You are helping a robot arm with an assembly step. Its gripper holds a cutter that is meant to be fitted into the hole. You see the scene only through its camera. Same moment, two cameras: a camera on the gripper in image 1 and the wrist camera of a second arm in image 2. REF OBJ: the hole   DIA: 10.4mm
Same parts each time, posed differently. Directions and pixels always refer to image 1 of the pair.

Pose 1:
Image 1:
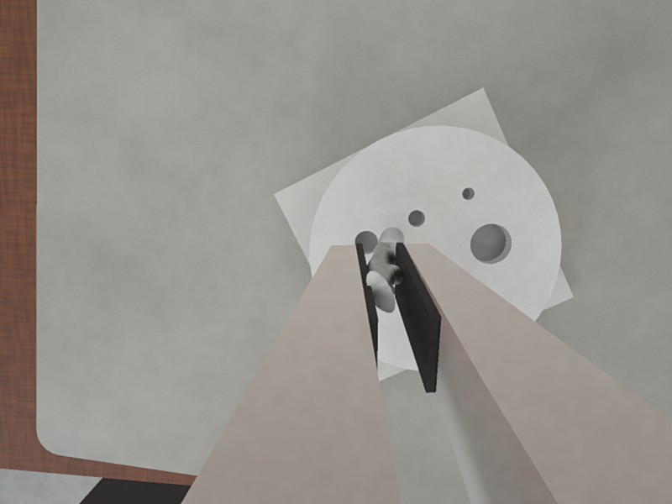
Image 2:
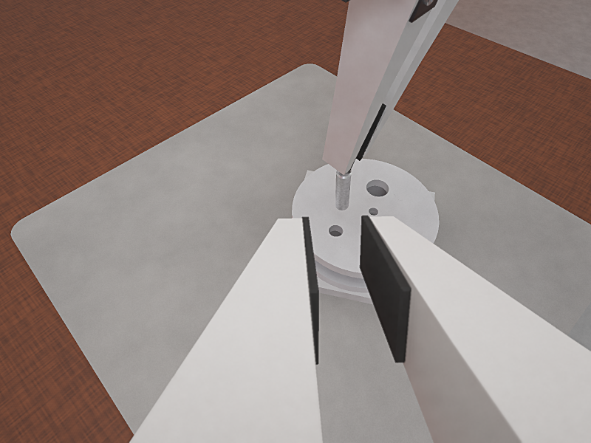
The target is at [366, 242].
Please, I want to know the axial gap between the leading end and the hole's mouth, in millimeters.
16.8

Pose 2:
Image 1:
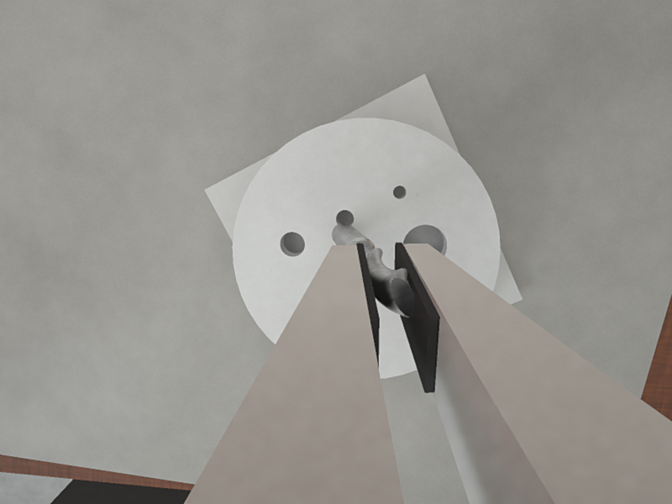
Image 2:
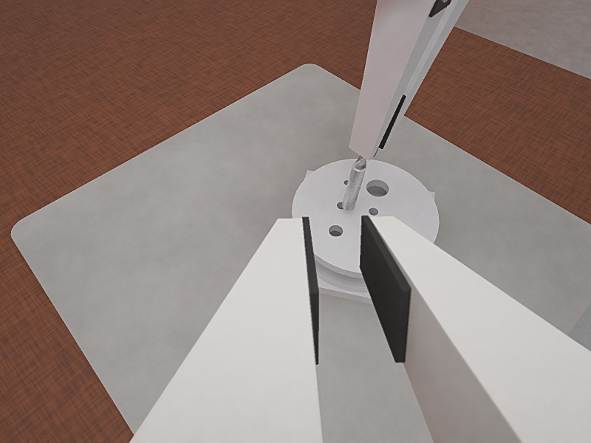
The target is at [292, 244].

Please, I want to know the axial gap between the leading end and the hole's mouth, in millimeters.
3.3

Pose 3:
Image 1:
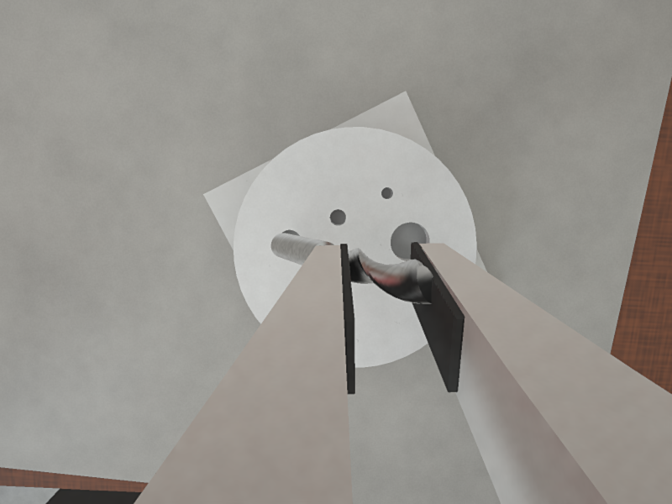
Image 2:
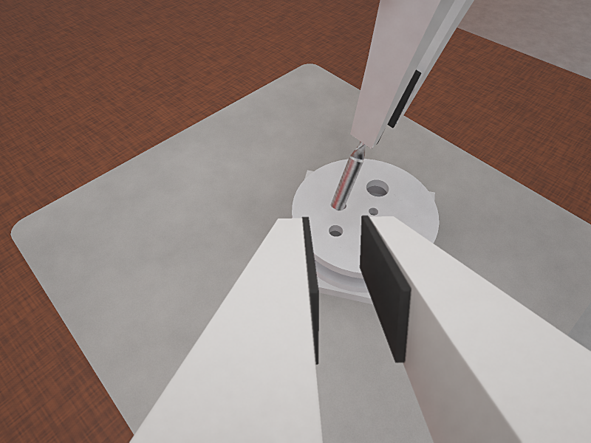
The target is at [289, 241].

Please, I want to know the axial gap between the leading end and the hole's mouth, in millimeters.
25.7

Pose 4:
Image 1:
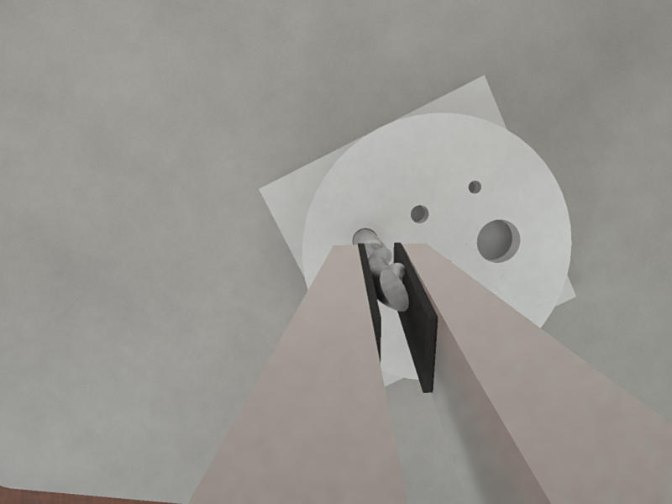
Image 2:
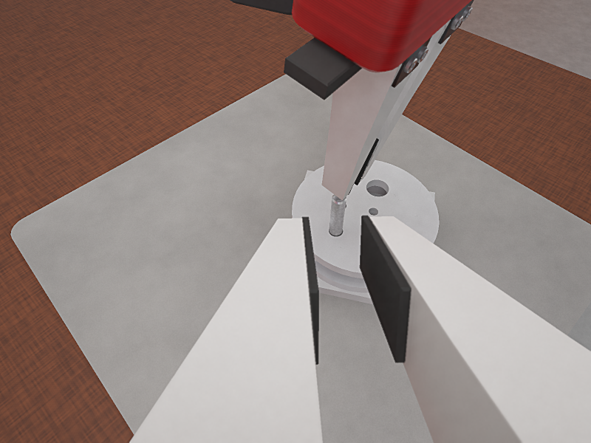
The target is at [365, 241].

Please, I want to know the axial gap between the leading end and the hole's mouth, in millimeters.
0.2

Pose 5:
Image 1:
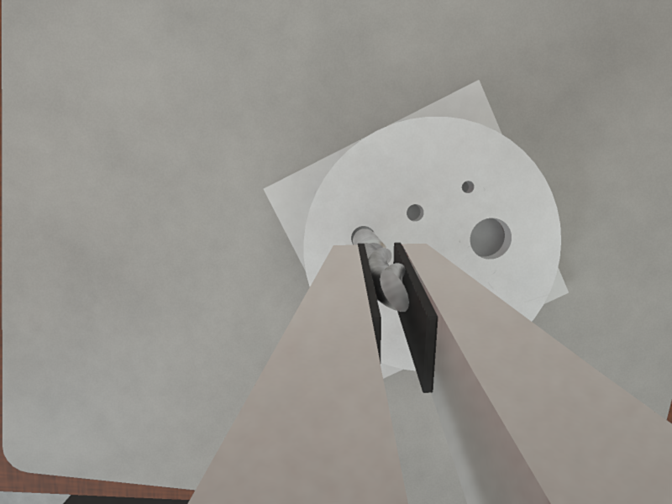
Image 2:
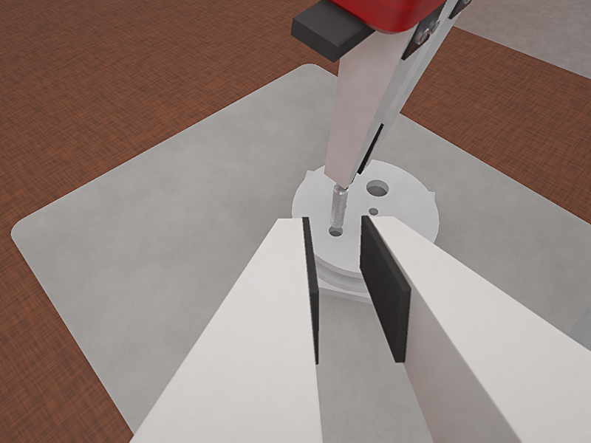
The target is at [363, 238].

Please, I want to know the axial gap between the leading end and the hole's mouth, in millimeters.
9.2
